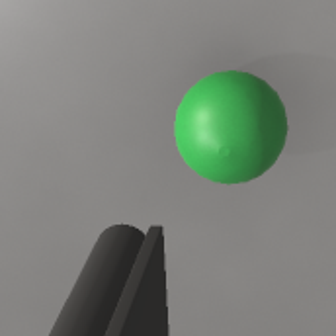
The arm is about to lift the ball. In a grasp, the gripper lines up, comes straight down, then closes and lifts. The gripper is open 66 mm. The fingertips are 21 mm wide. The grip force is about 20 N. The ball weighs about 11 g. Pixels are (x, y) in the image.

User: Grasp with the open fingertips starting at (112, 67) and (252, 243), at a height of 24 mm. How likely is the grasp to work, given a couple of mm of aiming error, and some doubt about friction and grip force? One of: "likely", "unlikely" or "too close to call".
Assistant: too close to call
